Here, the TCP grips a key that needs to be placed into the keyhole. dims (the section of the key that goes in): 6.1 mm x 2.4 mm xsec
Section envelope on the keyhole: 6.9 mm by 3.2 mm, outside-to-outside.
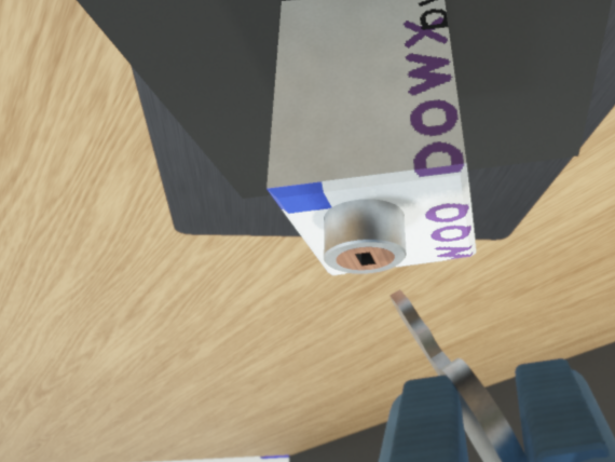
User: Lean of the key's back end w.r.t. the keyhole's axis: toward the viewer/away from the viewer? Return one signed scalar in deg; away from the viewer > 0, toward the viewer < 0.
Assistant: -28
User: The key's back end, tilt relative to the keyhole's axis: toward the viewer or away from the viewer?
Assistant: Toward
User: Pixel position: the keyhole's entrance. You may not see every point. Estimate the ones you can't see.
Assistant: x=365, y=258
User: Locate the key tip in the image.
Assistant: x=395, y=295
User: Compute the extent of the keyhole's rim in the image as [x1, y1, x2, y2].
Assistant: [354, 251, 376, 265]
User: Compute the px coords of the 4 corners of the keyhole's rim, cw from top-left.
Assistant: x=354, y=253, x=369, y=251, x=376, y=263, x=361, y=265
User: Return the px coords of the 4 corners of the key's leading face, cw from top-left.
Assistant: x=389, y=295, x=400, y=289, x=402, y=294, x=391, y=301
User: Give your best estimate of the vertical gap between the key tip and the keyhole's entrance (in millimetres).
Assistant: 8
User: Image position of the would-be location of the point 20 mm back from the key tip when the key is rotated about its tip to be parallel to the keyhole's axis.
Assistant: x=401, y=398
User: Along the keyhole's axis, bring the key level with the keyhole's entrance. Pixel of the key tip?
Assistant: x=394, y=258
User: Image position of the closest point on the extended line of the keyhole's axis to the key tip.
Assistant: x=366, y=296
